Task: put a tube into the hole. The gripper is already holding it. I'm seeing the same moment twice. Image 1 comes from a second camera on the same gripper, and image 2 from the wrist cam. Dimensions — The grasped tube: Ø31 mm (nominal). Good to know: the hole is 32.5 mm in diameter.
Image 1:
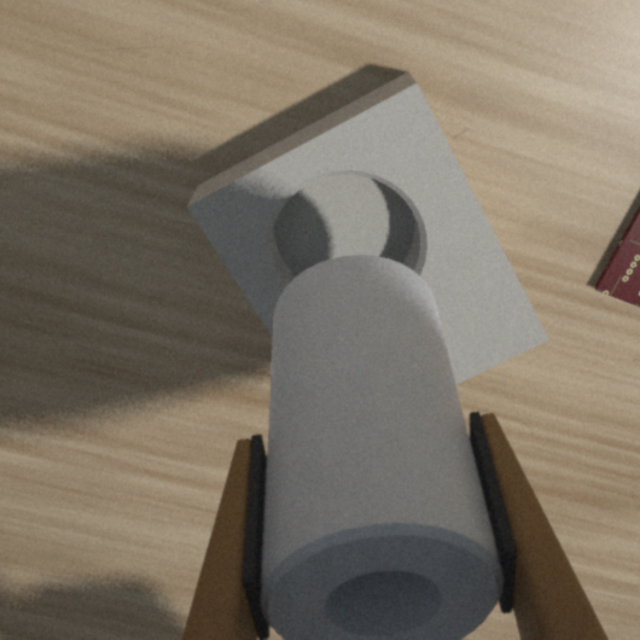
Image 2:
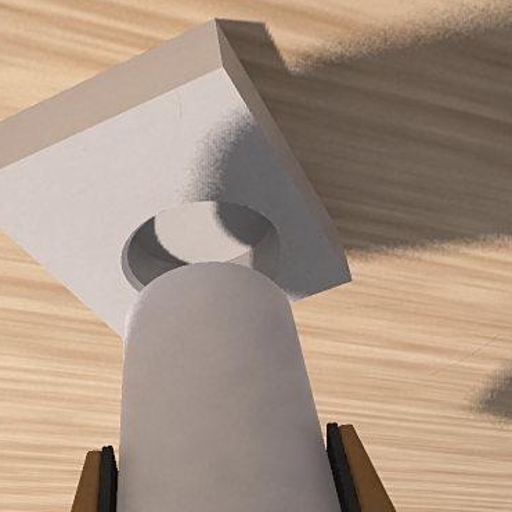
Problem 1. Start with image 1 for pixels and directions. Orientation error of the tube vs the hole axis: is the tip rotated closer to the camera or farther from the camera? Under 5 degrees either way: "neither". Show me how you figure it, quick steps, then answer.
Tip at (355,320)
50 mm back along its center line: (381,586)
If it were straight, that would be at (373,522)
The difference has a component of 74.1 px farther from the camera
At about 6.32 px/mm, that's 74.1 / 6.32 = 11.7 mm
Its rear end leans asin(11.7 / 50) = 14° that way, so its tip points closer to the camera
=> Closer
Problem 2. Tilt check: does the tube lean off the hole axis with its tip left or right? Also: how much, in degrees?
0 degrees
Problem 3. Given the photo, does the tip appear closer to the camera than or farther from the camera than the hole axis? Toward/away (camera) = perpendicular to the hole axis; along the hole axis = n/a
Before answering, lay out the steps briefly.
Image 1: tip at (355,320), hole at (346,248)
Image 2: tip at (209,329), hole at (205,259)
Let g be the gap along the axis, d the offset away from image 1's camera, and s the offset to the right in image 1
s ≈ 0.7 mm
In image 1 it looks 13.7 mm out along the axis: 0.39 g + 0.92 d - 0.01 s = 13.7
In image 2 it looks 12.8 mm out along the axis: 0.78 g - 0.63 d - 0.01 s = 12.8
Solving: g = 21.2 mm, d = 5.9 mm
=> Farther
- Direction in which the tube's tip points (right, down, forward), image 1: [-0.06, -0.51, 0.86]
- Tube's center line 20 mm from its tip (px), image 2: (217,414)
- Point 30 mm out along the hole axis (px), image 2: (218,388)
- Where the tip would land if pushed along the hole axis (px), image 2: (200,241)
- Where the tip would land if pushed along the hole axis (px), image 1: (351,272)
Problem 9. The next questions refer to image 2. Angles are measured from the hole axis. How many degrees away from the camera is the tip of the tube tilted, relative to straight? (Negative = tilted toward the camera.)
14°
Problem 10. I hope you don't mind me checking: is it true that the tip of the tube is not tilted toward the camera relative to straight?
Yes
